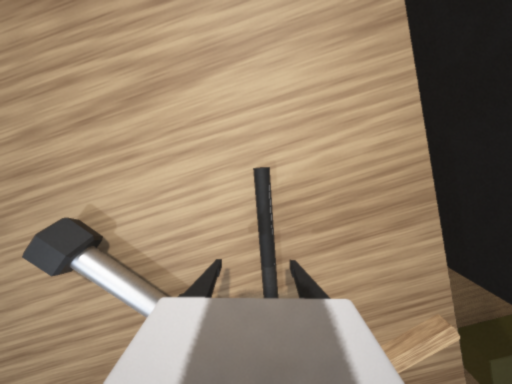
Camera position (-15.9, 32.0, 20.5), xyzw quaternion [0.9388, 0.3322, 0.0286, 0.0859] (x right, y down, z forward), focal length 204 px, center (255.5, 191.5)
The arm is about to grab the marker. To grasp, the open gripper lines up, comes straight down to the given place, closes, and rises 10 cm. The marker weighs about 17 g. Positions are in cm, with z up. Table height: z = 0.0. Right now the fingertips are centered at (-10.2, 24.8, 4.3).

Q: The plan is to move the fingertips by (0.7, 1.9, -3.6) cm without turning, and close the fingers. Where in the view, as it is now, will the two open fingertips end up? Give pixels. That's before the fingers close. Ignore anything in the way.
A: (244, 234) and (301, 235)

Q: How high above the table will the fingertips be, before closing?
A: 0.6 cm

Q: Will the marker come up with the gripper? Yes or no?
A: Yes
